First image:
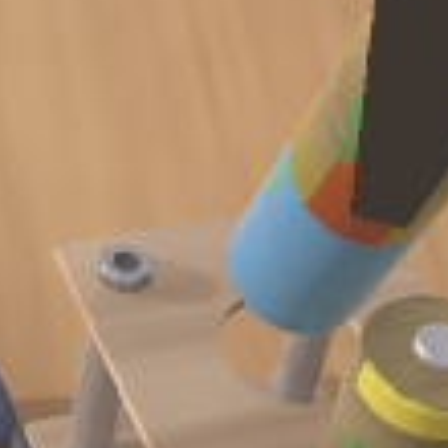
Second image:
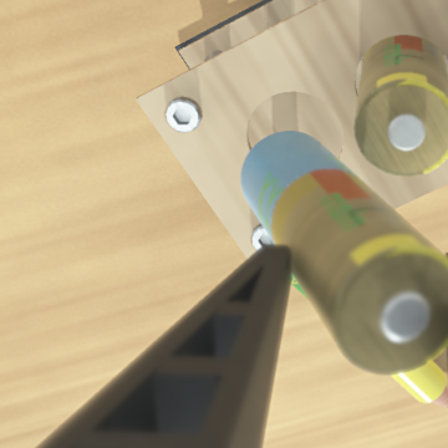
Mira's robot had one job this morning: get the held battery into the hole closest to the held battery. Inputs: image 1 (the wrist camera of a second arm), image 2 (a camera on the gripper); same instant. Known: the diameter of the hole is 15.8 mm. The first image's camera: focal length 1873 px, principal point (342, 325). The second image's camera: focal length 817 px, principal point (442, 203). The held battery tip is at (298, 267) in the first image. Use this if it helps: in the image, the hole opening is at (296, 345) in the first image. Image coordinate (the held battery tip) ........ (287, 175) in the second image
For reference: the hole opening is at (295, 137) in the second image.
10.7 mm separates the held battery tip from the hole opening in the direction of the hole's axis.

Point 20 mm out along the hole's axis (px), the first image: (340, 204)
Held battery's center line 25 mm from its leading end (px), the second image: (332, 230)
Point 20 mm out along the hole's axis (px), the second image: (280, 188)
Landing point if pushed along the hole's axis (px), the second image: (294, 149)
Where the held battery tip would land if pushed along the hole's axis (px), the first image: (276, 340)
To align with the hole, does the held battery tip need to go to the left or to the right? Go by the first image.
Right
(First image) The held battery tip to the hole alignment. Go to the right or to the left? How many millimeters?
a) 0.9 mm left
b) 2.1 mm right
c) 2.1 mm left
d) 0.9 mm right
b
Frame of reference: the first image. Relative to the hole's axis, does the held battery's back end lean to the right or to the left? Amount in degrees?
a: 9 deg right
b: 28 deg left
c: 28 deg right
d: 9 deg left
a
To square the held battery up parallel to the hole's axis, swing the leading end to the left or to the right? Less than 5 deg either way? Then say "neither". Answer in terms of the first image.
Right
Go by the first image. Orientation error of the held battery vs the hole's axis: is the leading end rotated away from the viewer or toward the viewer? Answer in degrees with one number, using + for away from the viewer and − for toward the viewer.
+19
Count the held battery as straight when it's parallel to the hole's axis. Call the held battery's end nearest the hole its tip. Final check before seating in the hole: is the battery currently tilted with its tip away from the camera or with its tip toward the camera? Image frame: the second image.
It is tilted with its tip 13° away from the camera.
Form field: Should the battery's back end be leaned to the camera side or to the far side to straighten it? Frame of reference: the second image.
The back end should be leaned 13° to the far side.
